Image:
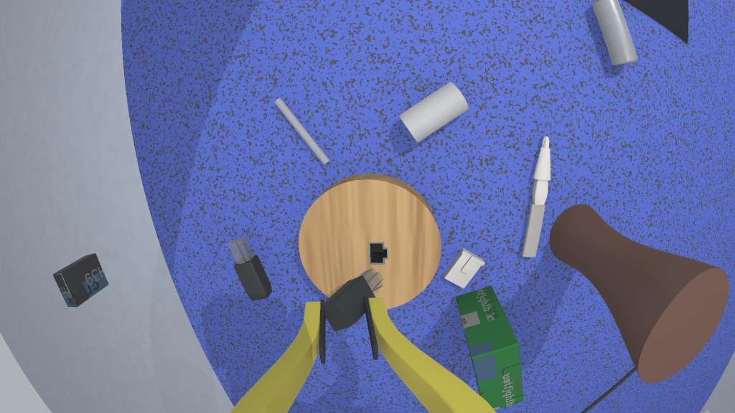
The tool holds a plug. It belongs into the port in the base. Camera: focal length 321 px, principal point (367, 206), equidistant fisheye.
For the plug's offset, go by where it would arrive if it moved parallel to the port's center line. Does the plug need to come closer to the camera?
Yes.
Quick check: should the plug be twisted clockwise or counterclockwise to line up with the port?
clockwise
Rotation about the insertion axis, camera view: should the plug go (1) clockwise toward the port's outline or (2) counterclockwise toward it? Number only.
1
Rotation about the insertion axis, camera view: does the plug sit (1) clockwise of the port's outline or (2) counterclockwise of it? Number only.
2
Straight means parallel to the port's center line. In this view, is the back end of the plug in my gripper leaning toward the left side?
Yes
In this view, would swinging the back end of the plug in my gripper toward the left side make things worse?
Yes
